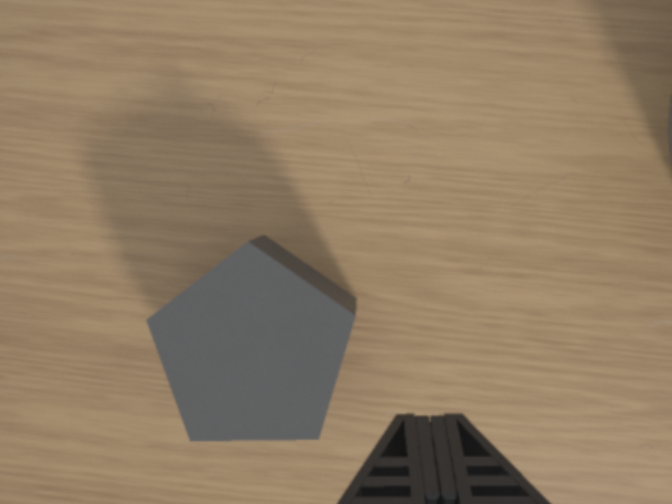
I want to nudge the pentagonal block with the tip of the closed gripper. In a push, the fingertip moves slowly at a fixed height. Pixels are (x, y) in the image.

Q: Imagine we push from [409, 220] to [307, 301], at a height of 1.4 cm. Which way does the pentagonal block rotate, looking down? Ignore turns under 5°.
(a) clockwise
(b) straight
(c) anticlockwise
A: b
